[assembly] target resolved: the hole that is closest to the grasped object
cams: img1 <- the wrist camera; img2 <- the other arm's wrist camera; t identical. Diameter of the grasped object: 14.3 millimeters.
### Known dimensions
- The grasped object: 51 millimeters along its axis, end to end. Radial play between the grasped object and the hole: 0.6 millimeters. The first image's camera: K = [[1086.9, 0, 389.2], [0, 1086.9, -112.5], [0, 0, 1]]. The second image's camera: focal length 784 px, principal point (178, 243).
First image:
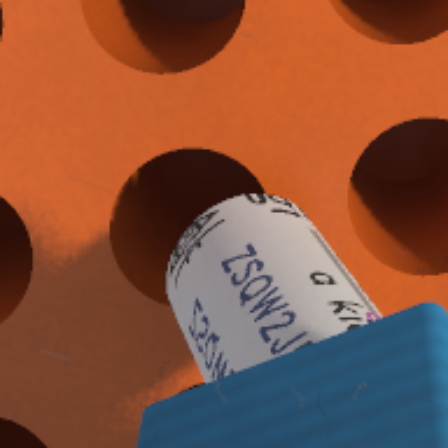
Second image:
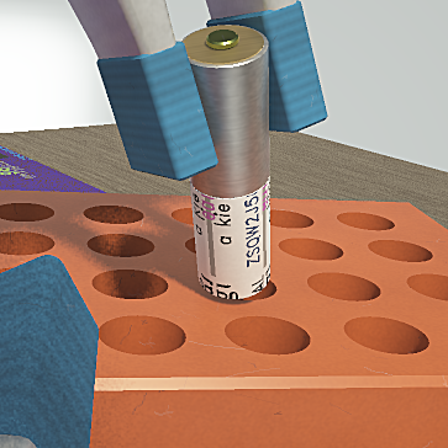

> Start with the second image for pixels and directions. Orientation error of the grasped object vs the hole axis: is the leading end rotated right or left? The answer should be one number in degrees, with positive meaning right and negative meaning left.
6

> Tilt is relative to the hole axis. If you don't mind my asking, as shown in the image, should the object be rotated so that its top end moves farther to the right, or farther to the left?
Its top end should move 6° farther to the right.

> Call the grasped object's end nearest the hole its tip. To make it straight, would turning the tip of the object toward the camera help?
Yes

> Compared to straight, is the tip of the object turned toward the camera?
No

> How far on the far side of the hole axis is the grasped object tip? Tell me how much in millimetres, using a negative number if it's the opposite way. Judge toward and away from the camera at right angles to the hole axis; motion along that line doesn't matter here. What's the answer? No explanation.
-5.3

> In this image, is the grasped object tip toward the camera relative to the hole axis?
Yes

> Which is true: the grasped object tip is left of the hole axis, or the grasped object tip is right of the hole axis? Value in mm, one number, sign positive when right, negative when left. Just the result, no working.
-1.2

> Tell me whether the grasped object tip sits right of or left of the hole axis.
Left
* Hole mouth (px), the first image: (191, 228)
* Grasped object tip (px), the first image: (242, 264)
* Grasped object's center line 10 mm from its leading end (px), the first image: (278, 325)
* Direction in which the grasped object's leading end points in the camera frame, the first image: [-0.42, -0.20, 0.89]
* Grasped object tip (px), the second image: (234, 275)
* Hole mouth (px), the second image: (239, 285)
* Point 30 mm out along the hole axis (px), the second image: (255, 142)
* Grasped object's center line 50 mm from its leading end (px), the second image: (222, 43)
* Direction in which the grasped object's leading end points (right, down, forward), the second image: [0.08, 0.75, 0.65]
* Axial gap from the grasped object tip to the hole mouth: 4.1 mm
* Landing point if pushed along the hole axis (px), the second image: (232, 294)
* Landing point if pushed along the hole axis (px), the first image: (245, 248)
